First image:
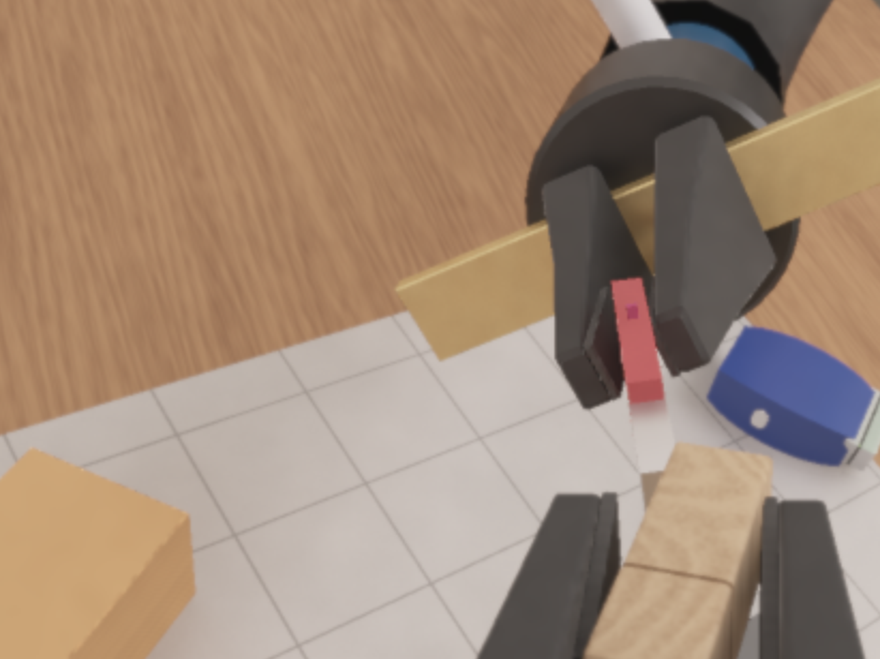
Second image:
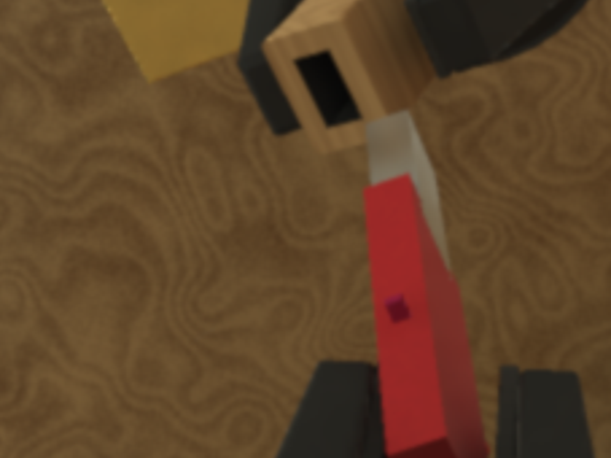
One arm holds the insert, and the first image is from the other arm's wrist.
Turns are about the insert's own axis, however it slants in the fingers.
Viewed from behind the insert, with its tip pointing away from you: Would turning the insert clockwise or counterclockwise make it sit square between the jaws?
Clockwise
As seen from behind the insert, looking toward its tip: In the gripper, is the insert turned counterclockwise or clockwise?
Counterclockwise
